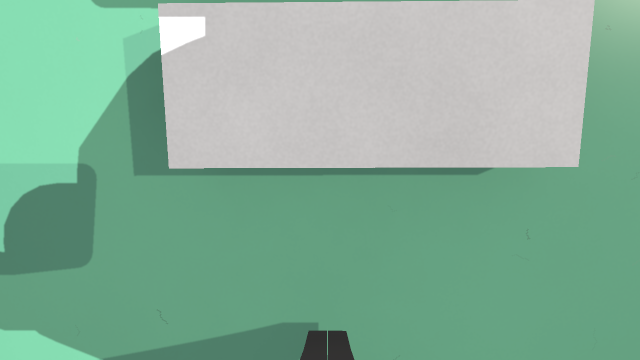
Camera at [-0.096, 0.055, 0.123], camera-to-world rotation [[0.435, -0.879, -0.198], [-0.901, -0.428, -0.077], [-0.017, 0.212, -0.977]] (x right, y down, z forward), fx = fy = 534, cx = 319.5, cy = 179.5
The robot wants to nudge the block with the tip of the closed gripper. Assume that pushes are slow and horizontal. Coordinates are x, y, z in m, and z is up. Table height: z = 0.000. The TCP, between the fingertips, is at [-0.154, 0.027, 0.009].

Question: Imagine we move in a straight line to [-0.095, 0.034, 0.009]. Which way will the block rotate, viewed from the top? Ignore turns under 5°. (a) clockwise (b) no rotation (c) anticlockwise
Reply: c
